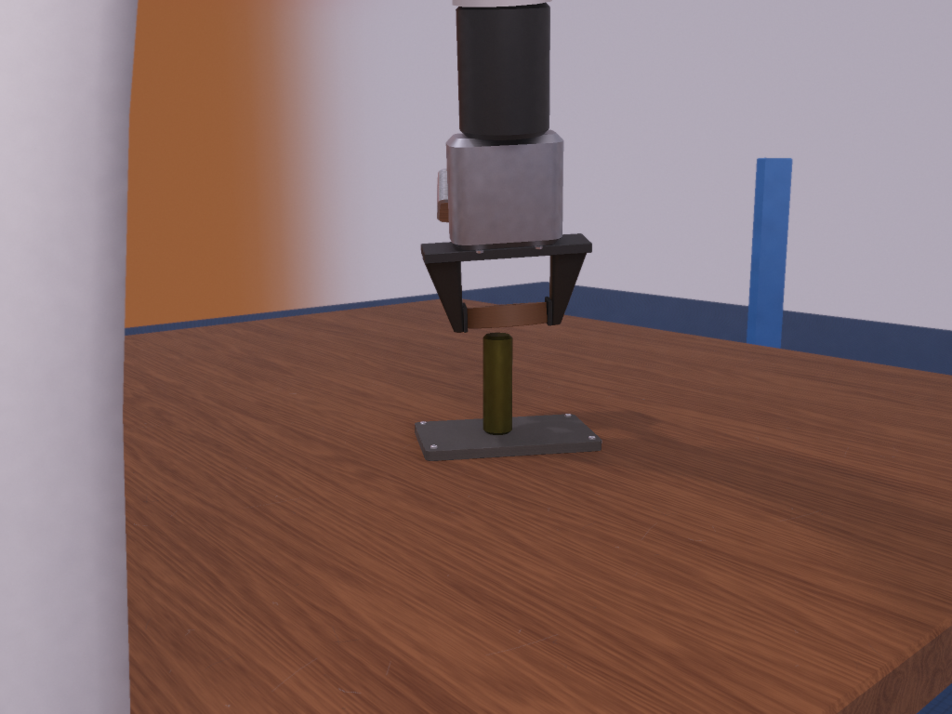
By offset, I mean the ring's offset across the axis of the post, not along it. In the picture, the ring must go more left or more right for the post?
More left

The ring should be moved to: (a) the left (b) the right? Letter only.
a

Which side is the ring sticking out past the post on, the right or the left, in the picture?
right

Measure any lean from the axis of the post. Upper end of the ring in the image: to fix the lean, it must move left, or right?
right

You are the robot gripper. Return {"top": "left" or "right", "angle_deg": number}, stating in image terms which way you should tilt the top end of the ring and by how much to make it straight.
{"top": "right", "angle_deg": 4}

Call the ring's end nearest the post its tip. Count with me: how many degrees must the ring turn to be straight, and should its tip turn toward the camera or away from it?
7 degrees, away from the camera.
